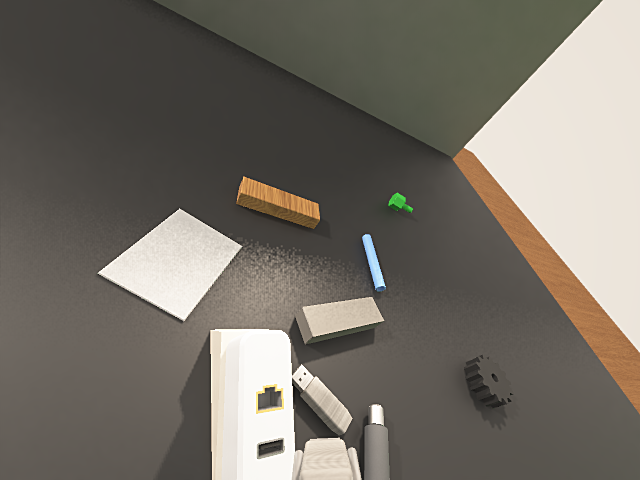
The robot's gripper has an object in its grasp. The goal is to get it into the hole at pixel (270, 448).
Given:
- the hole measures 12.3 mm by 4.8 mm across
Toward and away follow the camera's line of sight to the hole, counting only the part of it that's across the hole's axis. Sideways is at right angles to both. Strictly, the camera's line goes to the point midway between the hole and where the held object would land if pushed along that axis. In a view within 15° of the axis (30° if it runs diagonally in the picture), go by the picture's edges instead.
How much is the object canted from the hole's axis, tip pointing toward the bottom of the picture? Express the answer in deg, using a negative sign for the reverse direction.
-14
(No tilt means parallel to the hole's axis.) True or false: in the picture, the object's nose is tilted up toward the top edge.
True
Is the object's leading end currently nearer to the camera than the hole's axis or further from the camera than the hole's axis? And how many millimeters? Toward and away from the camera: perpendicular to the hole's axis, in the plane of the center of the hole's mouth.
further, 6.1 mm
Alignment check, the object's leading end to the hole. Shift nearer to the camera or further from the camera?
nearer
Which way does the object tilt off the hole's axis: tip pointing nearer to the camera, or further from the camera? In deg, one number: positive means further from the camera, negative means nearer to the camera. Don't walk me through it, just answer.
+29
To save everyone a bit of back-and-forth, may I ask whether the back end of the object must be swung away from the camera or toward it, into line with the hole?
Away
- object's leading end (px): (325, 444)
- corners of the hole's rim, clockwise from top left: (258, 444), (282, 439), (283, 451), (258, 457)
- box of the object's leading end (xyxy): [309, 437, 340, 452]
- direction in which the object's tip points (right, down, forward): [0.00, 0.36, 0.93]
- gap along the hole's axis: 34.3 mm
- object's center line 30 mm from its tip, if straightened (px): (375, 459)
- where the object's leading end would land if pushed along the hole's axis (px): (287, 434)
